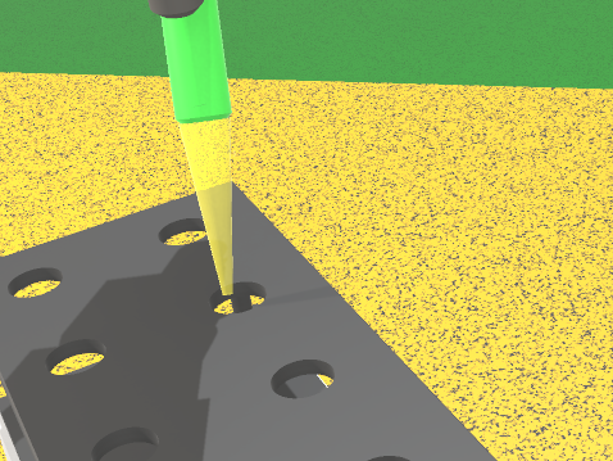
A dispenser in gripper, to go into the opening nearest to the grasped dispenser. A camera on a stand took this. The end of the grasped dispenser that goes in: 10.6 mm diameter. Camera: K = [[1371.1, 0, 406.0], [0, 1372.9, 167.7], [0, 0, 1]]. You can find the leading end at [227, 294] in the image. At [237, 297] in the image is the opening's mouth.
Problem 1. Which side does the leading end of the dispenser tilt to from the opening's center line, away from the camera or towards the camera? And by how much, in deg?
22.1° towards
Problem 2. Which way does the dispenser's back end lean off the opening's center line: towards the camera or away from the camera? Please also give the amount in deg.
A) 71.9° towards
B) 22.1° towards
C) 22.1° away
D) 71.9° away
C
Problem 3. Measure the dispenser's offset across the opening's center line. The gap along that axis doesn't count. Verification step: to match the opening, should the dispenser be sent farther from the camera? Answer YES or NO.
YES
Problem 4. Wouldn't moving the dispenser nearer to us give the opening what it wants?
No
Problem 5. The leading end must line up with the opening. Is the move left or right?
right
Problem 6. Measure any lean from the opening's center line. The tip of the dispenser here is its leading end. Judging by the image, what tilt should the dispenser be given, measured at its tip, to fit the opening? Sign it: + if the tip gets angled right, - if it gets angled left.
4.3°
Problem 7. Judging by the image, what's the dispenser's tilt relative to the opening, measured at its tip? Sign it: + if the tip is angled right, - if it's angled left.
-4.3°
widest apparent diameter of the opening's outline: 59 px
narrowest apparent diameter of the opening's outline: 30 px
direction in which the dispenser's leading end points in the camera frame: [0.12, 0.99, 0.08]
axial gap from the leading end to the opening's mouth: 3 mm
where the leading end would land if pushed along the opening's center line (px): [230, 305]
